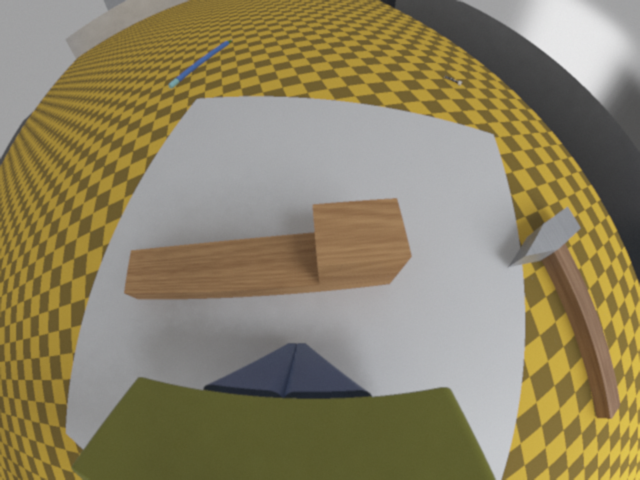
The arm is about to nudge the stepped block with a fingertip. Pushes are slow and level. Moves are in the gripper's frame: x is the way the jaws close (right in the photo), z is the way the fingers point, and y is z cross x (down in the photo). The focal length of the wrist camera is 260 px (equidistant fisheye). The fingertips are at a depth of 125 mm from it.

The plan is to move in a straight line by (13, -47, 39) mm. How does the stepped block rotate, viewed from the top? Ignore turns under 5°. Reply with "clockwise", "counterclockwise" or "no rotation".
counterclockwise
